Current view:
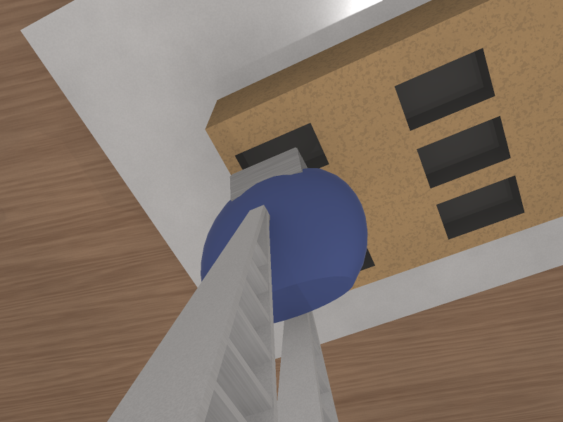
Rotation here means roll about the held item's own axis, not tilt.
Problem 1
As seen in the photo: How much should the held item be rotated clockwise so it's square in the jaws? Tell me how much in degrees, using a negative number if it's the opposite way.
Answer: 0
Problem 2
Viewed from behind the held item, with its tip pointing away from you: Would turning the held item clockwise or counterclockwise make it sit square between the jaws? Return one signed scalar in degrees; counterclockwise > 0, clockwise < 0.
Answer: 0
